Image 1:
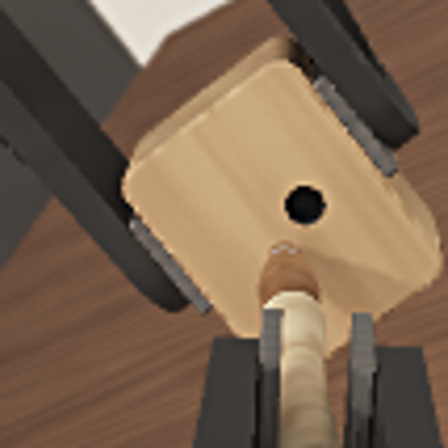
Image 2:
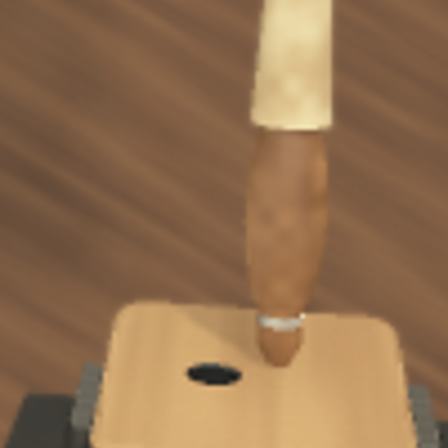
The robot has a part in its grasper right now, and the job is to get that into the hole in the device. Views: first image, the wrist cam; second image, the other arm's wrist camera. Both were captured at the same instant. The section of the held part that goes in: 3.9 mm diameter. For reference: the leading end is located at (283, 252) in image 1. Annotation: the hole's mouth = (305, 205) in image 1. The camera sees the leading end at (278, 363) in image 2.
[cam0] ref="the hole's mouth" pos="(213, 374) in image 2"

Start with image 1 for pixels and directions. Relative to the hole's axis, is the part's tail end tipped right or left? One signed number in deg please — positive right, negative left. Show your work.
Leading end at (283, 252)
50 mm back along its center line: (308, 441)
If it were straight, that would be at (274, 417)
The difference has a component of 34.7 px right
At about 10.9 px/mm, that's 34.7 / 10.9 = 3.2 mm
Its tail end leans asin(3.2 / 50) = 4° that way, so its leading end points left
Answer: 4

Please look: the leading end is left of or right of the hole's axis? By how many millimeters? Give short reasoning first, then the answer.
Leading end at (283, 252), hole at (305, 205)
Gap along the axis ≈ 0.2 mm
Pushed straight in, it lands at (283, 251)
Its miss has a component of 20.0 px left
Scale that way ≈ 8.4 px/mm
Offset = 20.0 / 8.4 = 2.4 mm
Answer: Left, 2.4 mm

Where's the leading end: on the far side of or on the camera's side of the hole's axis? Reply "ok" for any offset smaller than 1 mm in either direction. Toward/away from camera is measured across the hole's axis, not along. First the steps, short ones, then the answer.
Image 1: leading end at (283, 252), hole at (305, 205)
Image 2: leading end at (278, 363), hole at (213, 374)
Let g be the gap along the axis, d the offset away from image 1's camera, and s the offset to the right in image 1
s ≈ -2.4 mm
In image 1 it looks 5.5 mm out along the axis: 0.28 g + 0.96 d + 0.02 s = 5.5
In image 2 it looks 1.3 mm out along the axis: 0.92 g + 0.3 d + 0.25 s = 1.3
Solving: g = 0.2 mm, d = 5.7 mm
Answer: Far side

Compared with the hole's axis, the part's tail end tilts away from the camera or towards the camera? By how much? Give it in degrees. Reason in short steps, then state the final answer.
Leading end at (283, 252)
50 mm back along its center line: (308, 441)
If it were straight, that would be at (274, 417)
The difference has a component of 23.1 px away from the camera
At about 10.22 px/mm, that's 23.1 / 10.22 = 2.3 mm
Its tail end leans asin(2.3 / 50) = 3° that way, so its leading end points towards the camera
Answer: Away, 3°
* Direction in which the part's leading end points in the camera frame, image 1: [-0.04, -0.30, 0.95]
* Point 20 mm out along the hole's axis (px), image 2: (228, 148)
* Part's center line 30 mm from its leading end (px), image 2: (296, 17)
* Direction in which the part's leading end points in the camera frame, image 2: [-0.04, 0.97, 0.24]
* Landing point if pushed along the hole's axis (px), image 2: (278, 365)

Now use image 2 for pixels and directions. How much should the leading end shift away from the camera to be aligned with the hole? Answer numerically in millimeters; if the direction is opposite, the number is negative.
-3.0

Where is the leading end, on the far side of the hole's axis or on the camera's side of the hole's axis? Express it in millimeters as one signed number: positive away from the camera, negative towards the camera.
3.0
